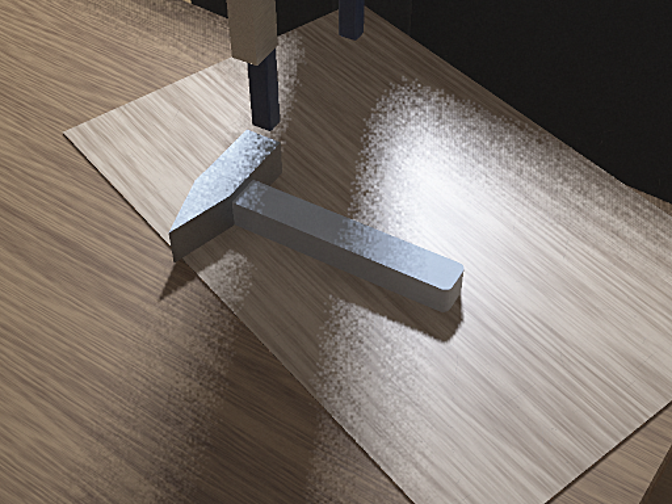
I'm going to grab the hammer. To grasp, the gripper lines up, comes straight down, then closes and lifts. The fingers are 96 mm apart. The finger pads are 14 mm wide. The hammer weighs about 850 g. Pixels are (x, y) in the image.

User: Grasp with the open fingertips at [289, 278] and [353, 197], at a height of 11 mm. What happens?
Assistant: It swings in the fingers, since they grip too far from its center of mass.
